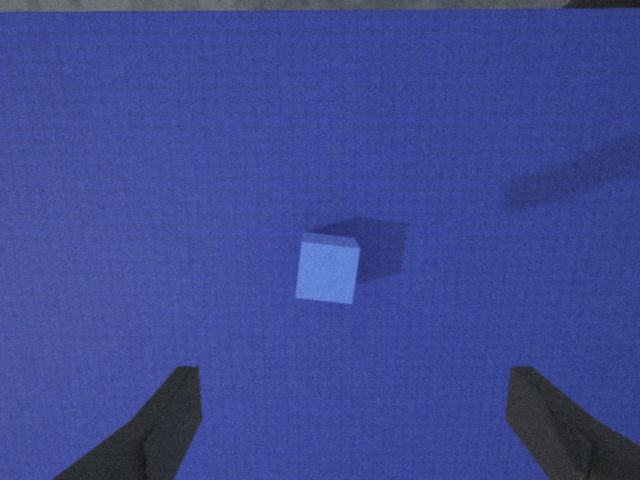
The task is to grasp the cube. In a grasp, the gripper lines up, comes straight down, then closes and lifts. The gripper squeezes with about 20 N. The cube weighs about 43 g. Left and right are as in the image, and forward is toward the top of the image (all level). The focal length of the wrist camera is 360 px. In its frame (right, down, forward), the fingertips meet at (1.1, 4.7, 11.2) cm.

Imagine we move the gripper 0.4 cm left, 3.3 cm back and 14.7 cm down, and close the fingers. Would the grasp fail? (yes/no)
yes

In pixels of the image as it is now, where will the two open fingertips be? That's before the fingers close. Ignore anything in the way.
(264, 311) and (395, 311)

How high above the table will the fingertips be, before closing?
0.6 cm
